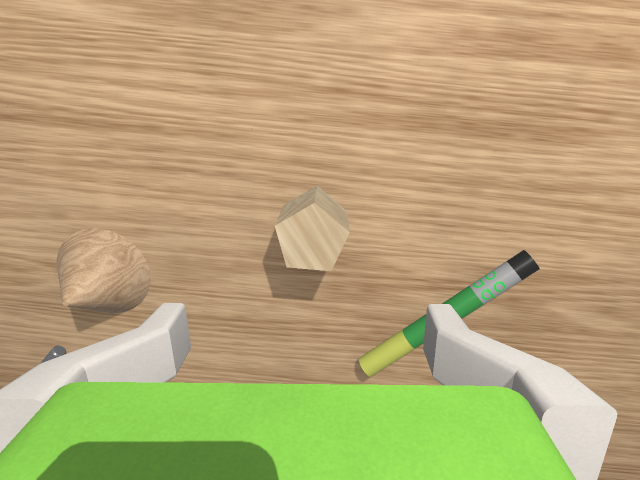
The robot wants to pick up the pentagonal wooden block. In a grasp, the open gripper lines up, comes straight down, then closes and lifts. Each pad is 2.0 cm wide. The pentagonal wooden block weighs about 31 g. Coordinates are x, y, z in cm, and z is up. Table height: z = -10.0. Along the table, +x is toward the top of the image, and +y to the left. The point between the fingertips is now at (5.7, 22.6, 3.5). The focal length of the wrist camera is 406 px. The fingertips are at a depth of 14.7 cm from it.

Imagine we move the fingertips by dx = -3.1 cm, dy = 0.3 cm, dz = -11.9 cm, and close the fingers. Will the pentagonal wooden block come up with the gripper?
No.

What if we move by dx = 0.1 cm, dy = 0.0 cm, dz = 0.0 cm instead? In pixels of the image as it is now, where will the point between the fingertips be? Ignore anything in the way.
(305, 326)

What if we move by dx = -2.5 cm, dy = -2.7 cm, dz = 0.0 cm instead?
(376, 385)

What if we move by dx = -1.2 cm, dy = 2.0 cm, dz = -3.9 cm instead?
(268, 303)

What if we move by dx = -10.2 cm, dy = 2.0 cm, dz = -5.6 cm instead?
(278, 424)

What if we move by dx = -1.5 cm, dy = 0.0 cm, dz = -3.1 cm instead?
(310, 319)

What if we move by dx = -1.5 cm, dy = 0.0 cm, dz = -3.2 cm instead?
(310, 317)

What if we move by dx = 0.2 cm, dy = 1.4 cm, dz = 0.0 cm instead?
(266, 323)

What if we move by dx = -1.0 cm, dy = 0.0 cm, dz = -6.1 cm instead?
(313, 278)
